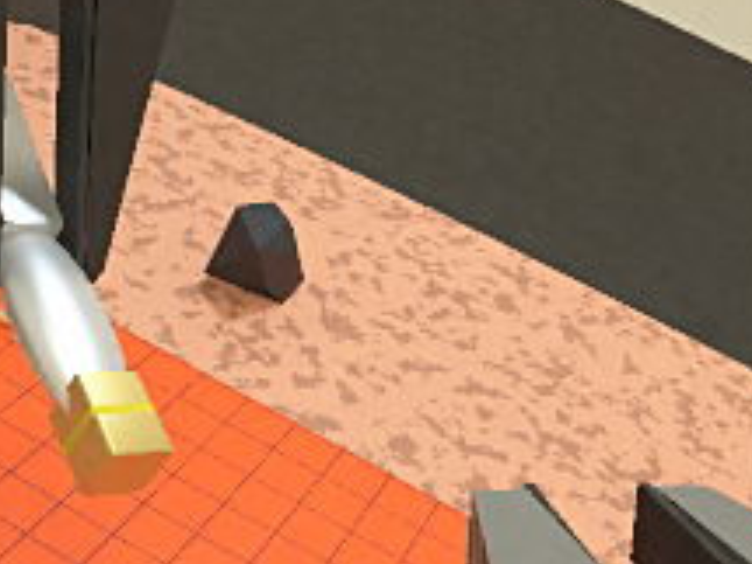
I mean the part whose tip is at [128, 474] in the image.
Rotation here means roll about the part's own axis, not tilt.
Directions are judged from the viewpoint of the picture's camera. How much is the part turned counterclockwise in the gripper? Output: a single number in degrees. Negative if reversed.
-6
